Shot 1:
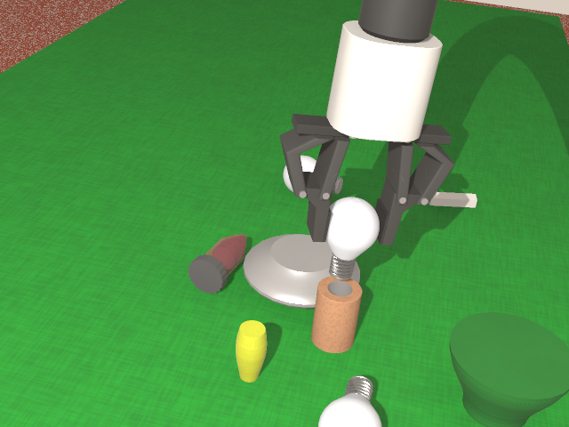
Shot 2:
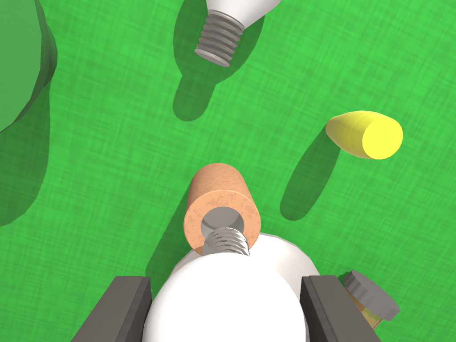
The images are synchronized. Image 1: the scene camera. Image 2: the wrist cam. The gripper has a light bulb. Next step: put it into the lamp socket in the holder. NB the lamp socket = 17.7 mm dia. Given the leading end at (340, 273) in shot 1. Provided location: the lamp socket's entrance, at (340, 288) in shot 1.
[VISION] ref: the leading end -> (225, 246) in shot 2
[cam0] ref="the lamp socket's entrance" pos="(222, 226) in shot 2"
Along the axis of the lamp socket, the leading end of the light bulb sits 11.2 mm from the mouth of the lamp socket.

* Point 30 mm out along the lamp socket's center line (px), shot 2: (228, 270)
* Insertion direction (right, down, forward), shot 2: [-0.07, -0.26, 0.96]

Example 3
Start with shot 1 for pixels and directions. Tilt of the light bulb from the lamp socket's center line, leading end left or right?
Left

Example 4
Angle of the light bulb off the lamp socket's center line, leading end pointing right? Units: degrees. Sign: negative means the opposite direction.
-3
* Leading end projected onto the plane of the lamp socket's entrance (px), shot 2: (224, 232)

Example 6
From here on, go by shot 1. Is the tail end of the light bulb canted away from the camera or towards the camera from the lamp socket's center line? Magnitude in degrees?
Away, 3°

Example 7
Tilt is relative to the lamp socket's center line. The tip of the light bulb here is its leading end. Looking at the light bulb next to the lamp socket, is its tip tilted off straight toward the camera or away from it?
Its tip is tilted off toward the camera.
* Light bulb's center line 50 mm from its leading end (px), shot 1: (353, 211)
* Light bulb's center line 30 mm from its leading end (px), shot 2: (226, 307)
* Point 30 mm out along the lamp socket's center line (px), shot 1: (345, 253)

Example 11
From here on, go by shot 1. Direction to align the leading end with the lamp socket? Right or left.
Right

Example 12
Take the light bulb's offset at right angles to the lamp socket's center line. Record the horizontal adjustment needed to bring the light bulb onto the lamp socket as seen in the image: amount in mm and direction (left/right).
1 mm right
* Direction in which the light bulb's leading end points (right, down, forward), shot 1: [-0.14, 0.87, 0.48]
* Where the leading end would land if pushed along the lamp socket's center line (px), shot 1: (338, 286)
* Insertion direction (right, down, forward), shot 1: [-0.08, 0.85, 0.52]

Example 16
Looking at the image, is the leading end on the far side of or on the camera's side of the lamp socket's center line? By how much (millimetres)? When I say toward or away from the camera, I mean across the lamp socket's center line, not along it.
Far side, 2 mm

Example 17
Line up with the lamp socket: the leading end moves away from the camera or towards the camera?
Towards
